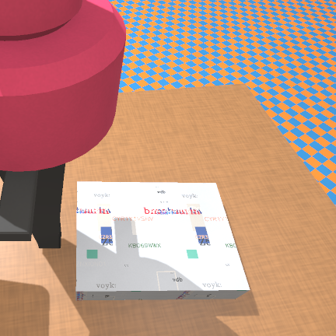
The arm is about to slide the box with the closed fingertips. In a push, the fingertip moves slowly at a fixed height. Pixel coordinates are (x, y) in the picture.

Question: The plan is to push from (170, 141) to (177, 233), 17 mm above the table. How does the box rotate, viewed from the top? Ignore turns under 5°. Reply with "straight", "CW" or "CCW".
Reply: CW
